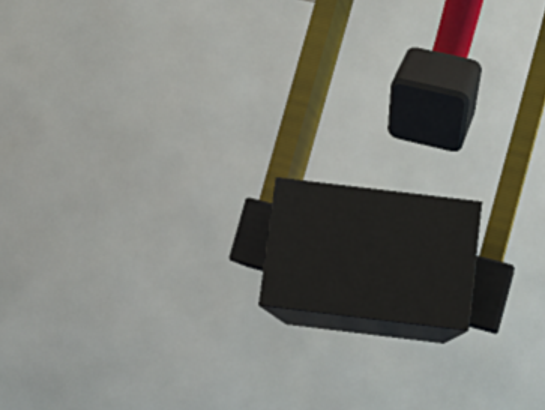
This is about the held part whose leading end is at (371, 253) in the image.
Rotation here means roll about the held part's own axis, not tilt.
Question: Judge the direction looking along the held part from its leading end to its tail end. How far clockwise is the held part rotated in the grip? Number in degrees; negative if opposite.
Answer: -8.9
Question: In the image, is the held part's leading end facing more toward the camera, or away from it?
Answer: toward
